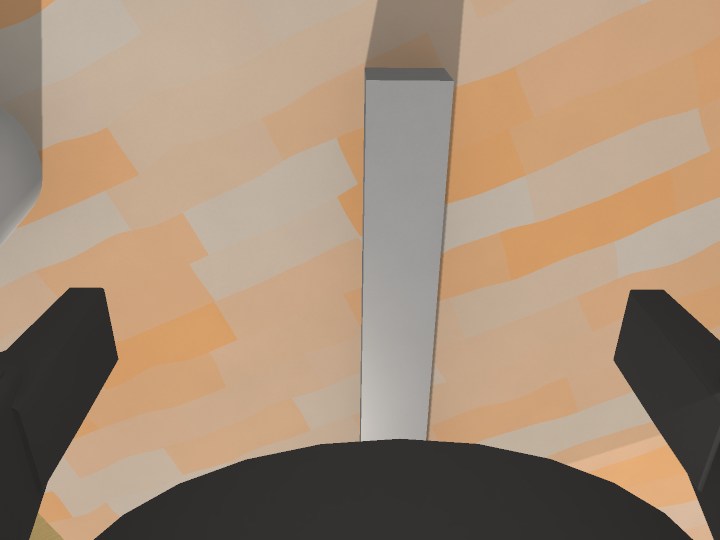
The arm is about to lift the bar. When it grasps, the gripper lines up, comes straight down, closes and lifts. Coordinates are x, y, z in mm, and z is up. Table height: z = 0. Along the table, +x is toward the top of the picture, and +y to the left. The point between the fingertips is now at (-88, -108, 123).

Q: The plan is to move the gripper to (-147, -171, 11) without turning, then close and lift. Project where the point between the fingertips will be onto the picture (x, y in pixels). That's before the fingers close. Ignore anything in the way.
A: (517, 299)

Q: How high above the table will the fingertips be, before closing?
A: 11 mm

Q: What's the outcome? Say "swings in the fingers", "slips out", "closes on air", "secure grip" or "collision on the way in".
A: collision on the way in

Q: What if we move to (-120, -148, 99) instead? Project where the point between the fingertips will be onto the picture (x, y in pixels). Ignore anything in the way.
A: (521, 382)

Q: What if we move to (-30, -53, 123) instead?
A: (3, 4)
